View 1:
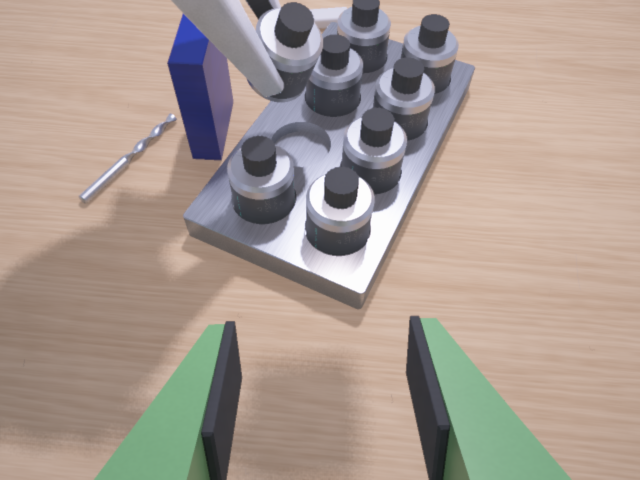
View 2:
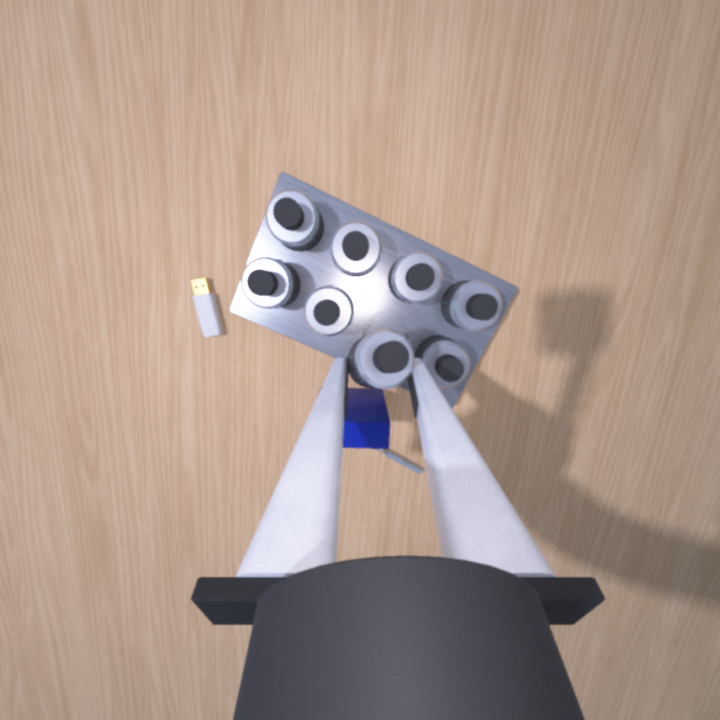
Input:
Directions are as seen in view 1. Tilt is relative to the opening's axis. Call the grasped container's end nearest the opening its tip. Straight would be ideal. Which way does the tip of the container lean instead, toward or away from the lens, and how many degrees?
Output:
Away from the lens, 15°
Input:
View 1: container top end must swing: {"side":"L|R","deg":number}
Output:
{"side":"L","deg":15}
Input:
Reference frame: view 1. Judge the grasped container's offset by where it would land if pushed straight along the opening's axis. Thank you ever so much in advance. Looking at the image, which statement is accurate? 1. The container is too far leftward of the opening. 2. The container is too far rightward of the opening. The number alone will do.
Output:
1
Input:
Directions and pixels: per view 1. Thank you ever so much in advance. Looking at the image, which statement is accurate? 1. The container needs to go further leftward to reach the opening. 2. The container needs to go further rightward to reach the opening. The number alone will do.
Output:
2
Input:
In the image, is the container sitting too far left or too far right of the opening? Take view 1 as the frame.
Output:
Left
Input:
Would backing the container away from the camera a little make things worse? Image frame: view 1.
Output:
Yes
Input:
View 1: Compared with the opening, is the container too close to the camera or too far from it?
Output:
Too far
